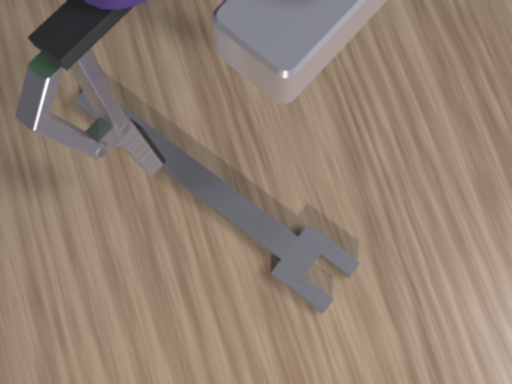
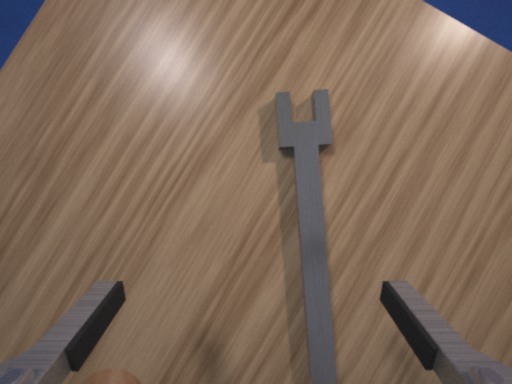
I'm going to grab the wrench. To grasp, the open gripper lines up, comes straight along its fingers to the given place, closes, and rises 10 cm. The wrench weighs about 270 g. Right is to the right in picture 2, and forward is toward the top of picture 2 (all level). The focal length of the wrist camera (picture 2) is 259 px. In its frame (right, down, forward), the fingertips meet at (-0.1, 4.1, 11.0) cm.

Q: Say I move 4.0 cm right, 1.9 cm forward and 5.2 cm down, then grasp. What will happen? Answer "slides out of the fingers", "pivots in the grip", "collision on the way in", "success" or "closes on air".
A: closes on air
